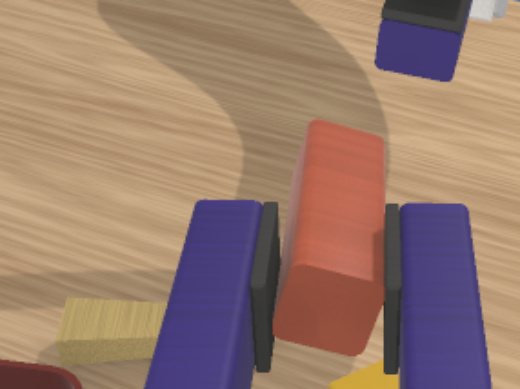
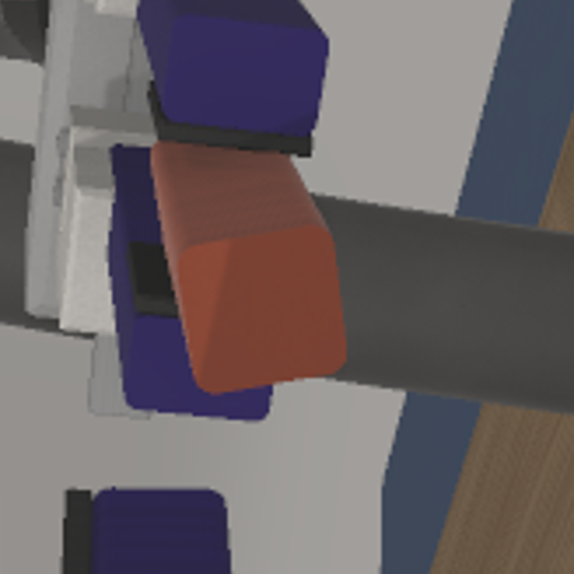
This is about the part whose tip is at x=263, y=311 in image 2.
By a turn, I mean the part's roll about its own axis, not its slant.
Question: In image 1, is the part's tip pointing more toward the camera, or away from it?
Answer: Away
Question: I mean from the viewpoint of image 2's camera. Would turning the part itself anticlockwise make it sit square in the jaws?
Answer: No
